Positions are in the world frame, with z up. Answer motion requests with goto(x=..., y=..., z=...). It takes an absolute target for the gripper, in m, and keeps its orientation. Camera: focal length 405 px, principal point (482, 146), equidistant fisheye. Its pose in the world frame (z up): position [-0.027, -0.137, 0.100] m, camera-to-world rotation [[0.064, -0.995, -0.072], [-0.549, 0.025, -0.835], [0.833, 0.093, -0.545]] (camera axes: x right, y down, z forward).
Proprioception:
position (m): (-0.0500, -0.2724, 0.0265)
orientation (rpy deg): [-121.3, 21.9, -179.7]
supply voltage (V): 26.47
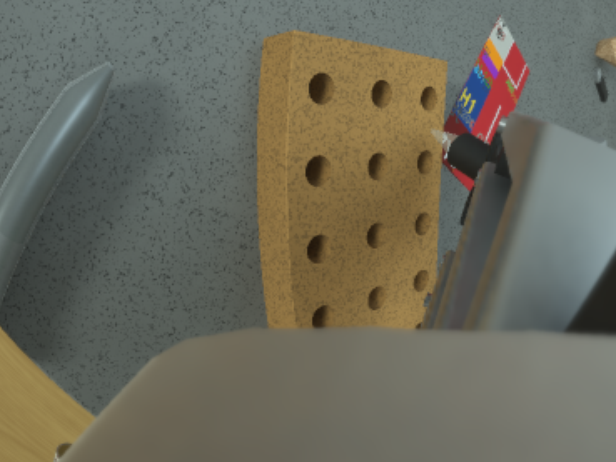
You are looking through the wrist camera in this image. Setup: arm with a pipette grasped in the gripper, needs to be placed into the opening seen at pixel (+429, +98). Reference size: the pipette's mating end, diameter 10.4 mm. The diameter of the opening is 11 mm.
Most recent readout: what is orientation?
[-121.3, 21.9, -179.7]

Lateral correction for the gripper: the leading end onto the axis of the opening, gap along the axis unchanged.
goto(x=-0.0359, y=-0.2737, z=0.0265)
